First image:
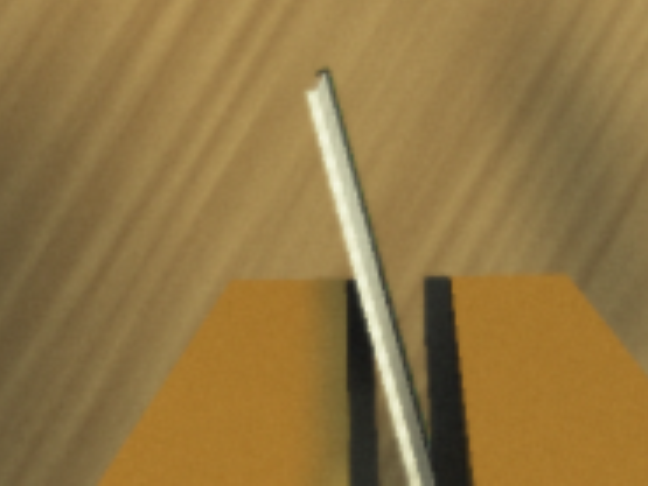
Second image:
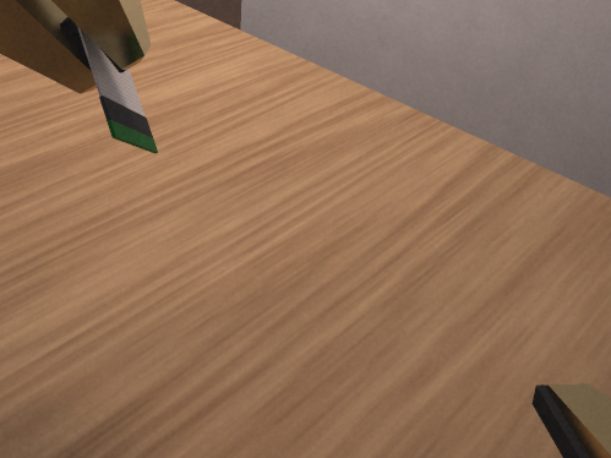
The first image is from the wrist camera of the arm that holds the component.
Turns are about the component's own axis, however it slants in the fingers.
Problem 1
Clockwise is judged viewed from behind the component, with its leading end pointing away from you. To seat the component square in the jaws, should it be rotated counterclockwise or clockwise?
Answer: clockwise
